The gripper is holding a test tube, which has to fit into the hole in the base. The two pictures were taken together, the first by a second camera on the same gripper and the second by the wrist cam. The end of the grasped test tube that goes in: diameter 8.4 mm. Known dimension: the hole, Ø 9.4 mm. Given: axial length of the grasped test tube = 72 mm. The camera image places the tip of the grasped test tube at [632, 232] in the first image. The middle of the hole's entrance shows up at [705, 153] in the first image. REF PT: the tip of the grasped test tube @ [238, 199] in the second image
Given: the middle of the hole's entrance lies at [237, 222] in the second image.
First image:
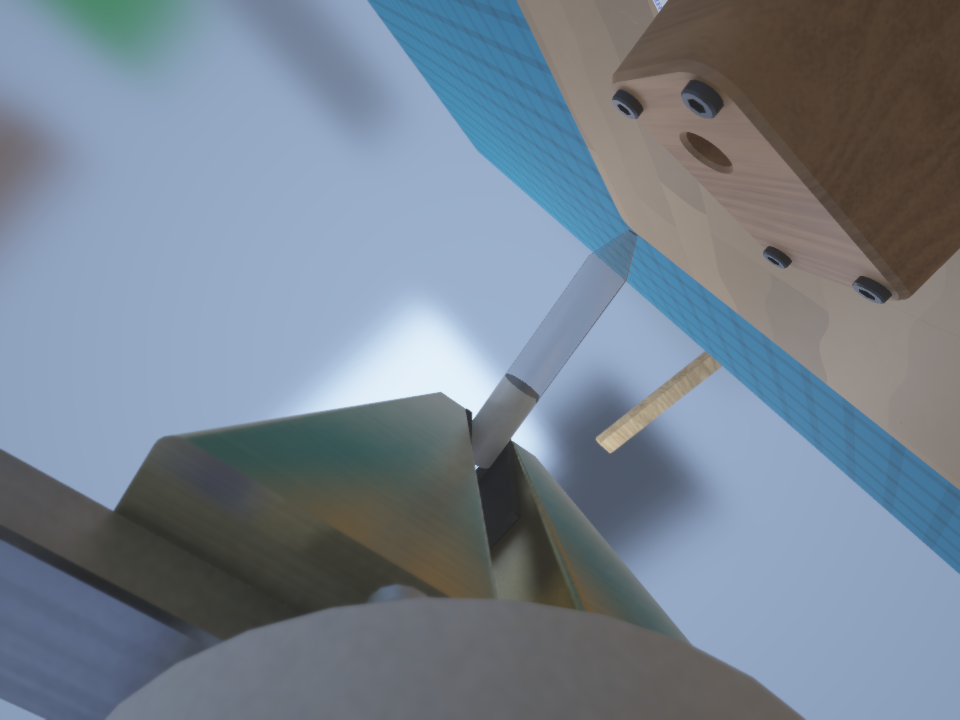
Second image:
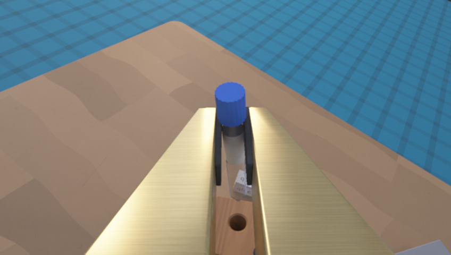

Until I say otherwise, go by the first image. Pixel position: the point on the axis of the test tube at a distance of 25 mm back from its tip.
[553, 343]
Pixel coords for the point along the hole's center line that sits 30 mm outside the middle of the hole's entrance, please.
[590, 294]
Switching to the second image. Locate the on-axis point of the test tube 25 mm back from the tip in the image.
[236, 171]
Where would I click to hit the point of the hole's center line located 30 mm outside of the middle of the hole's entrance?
[238, 190]
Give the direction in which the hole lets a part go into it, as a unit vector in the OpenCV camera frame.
[0.01, 0.72, 0.70]
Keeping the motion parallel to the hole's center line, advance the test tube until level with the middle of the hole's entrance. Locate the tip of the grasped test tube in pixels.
[237, 216]
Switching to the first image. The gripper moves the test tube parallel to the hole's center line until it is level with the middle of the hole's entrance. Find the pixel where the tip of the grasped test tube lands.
[697, 154]
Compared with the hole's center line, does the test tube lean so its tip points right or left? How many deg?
3.7 degrees left
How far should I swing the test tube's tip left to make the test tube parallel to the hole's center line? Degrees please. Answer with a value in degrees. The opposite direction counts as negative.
-3.7
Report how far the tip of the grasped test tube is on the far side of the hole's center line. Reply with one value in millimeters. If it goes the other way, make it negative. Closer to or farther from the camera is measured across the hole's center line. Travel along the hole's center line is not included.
3
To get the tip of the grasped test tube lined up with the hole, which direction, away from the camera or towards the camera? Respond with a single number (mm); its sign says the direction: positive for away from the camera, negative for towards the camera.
-3
